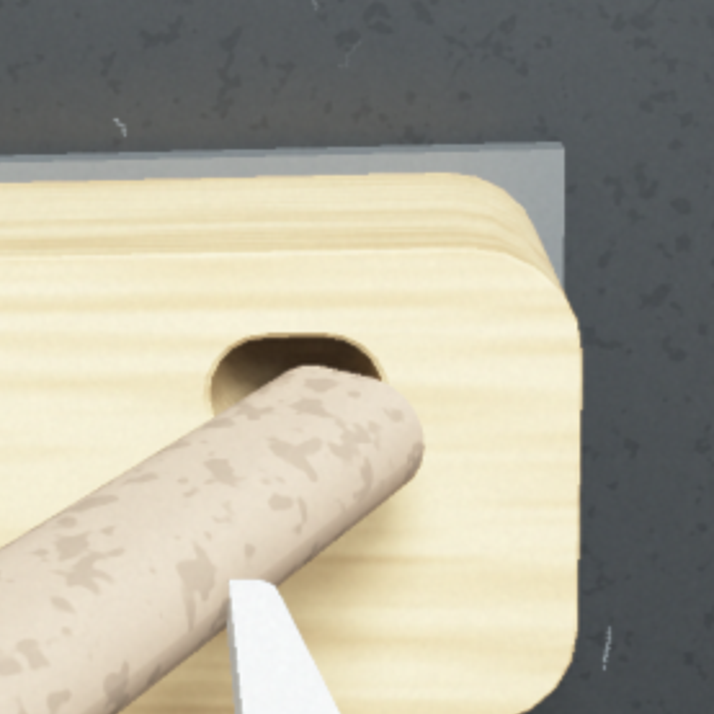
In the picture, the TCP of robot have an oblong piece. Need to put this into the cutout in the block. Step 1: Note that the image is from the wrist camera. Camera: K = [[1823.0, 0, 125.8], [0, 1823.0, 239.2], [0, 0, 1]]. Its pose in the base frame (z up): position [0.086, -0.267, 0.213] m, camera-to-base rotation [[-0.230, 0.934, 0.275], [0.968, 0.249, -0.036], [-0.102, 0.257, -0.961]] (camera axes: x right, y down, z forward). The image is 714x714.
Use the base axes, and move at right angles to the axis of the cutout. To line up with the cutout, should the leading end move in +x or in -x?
+x

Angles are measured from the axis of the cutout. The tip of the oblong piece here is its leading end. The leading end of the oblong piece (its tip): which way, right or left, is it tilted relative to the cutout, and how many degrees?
Right, 28°

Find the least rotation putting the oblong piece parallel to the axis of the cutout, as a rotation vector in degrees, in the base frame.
[-27, -8, 0]

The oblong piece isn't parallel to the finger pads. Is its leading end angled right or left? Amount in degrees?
37° right

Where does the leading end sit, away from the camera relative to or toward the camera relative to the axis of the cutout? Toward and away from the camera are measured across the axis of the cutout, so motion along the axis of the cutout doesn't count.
Toward

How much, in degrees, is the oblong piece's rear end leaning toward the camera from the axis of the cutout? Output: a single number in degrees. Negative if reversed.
-1

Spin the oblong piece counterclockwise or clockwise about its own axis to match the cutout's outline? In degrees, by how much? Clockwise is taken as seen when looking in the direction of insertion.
3° counterclockwise

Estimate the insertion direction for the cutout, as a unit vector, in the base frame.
[0.00, 0.00, -1.00]

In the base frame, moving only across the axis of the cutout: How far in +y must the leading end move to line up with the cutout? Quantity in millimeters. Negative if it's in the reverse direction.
-4.4

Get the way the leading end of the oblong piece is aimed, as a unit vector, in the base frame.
[-0.14, 0.46, -0.88]

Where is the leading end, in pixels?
(344, 428)

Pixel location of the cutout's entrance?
(296, 397)

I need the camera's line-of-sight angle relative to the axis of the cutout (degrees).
20

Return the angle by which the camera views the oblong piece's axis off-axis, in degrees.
35

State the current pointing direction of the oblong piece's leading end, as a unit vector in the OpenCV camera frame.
[0.56, -0.25, 0.79]

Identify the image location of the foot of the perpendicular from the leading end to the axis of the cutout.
(294, 435)

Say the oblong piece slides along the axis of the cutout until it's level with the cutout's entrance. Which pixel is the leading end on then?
(342, 391)

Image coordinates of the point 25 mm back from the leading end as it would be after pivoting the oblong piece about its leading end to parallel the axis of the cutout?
(348, 537)
